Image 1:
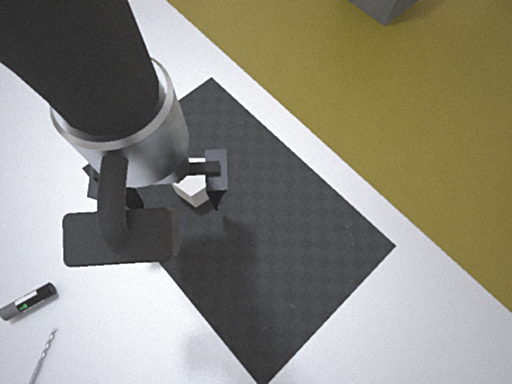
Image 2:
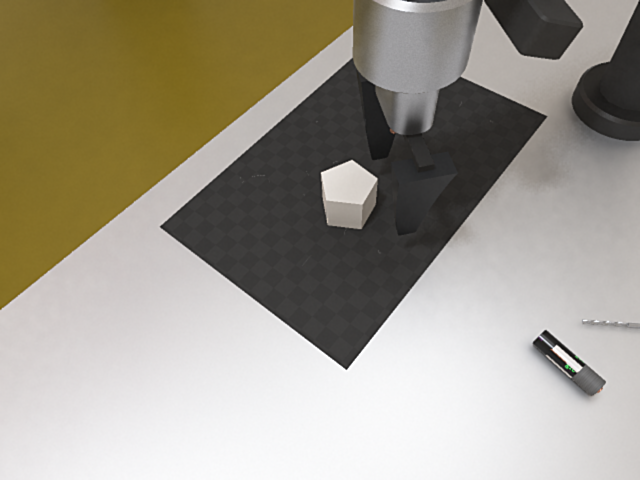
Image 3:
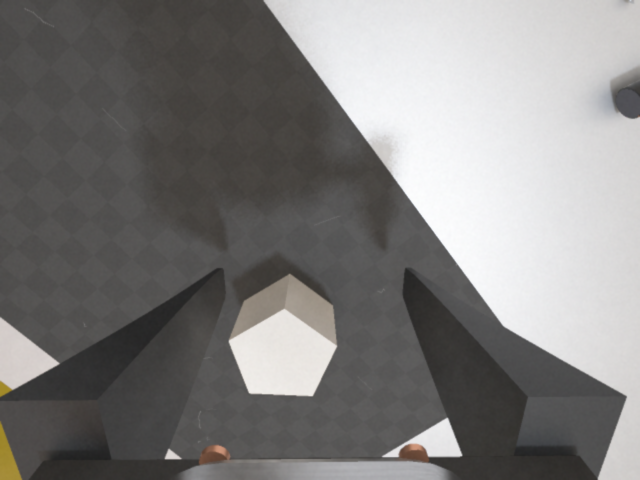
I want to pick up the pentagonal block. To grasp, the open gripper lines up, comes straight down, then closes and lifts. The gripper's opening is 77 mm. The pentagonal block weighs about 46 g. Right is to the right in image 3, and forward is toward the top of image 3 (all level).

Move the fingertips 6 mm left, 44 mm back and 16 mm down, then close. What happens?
It's held firmly, and lifts cleanly.
